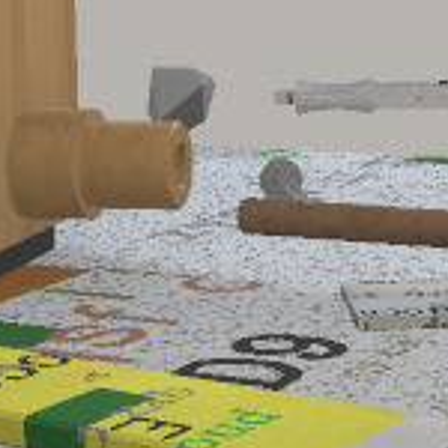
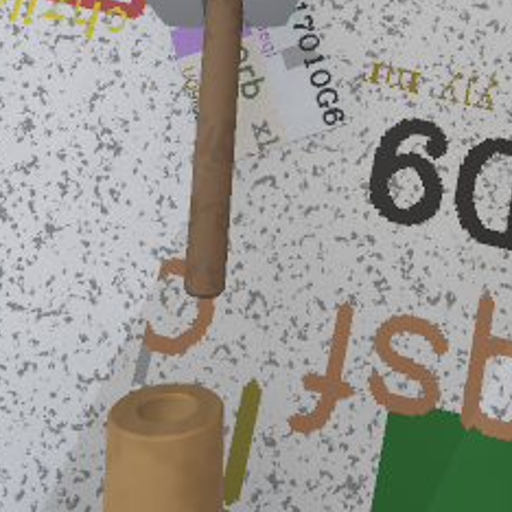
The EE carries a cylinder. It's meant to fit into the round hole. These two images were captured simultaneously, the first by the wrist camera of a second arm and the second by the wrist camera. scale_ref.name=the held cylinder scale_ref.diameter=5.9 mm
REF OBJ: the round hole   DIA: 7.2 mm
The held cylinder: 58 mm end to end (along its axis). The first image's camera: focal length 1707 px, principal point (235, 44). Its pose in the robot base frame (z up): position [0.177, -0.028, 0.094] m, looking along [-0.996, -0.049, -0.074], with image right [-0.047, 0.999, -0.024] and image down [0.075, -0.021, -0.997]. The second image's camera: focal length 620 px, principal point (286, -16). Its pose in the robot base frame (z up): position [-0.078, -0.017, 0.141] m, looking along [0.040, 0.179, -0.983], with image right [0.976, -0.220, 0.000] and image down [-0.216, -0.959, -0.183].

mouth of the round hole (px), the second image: (166, 407)
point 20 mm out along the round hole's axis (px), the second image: (172, 239)
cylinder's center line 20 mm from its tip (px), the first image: (362, 223)
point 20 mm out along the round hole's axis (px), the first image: (299, 167)

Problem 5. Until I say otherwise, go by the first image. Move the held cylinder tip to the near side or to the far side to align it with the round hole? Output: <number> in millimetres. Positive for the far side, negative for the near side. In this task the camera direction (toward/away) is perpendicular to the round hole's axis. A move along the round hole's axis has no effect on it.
2.2

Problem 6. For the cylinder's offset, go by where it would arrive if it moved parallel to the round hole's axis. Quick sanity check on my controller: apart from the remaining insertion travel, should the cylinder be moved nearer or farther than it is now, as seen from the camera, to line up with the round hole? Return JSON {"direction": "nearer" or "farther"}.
{"direction": "farther"}
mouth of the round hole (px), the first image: (180, 165)

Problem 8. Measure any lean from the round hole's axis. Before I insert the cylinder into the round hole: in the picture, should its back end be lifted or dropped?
Lifted

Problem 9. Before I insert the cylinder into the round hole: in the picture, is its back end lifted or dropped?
Dropped
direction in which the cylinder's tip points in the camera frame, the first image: [-0.95, -0.03, 0.31]
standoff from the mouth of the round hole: 11.2 mm
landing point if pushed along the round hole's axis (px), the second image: (201, 381)

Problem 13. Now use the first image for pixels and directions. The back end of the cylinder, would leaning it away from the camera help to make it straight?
Yes
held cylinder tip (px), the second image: (203, 294)
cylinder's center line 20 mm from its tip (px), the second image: (214, 148)
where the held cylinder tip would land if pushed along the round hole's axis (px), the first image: (175, 213)
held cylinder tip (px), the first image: (241, 215)

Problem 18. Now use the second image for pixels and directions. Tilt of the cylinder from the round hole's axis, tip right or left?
left

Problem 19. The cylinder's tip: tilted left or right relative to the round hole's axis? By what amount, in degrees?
left, 3°
